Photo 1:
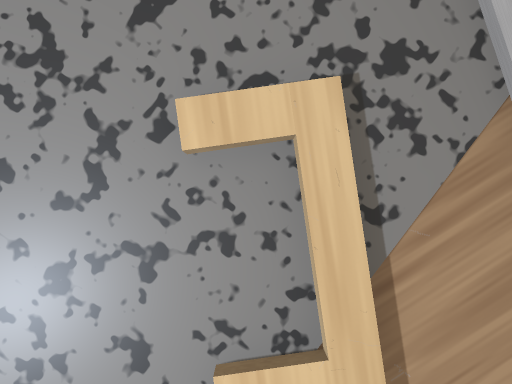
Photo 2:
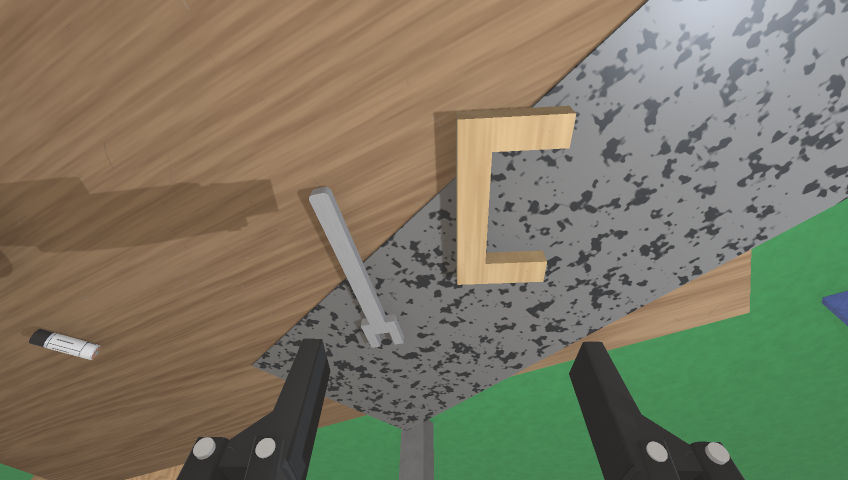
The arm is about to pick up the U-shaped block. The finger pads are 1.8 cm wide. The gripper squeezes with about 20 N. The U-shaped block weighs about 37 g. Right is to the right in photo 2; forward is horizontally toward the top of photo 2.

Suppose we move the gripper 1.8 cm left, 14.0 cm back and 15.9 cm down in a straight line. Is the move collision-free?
No.
